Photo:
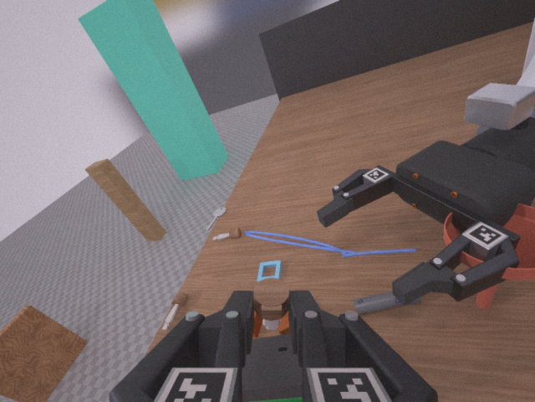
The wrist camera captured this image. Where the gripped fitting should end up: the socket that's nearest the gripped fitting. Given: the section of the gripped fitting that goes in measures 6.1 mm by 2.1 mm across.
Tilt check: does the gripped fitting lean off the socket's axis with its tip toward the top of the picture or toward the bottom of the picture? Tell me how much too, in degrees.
9° up

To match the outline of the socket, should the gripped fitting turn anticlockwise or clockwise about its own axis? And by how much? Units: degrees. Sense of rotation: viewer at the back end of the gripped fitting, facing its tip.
0°

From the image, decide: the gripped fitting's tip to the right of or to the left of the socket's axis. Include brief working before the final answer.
Tip at (271,328), socket at (282,349)
Gap along the axis ≈ 30.3 mm
Pushed straight in, it lands at (286,351)
Its miss has a component of 4.1 px to the right
Scale that way ≈ 1.49 px/mm
Offset = 4.1 / 1.49 = 2.8 mm
=> right

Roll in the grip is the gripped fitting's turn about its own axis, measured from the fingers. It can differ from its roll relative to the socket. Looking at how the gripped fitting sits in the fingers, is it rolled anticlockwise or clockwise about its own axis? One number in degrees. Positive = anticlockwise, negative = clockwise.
0

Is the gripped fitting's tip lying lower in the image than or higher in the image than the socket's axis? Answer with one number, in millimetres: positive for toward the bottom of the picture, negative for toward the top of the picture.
1.6

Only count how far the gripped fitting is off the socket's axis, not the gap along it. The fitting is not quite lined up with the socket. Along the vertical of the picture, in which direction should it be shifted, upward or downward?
Upward

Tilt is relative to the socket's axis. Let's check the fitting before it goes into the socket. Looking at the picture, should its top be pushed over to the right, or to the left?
Left

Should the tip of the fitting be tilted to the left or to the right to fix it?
The tip should be tilted to the right.
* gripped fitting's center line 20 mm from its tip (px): (271,314)
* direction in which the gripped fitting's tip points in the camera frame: [0.01, 0.71, 0.70]
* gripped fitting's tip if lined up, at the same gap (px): (267,326)
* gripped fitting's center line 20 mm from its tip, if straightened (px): (259,309)
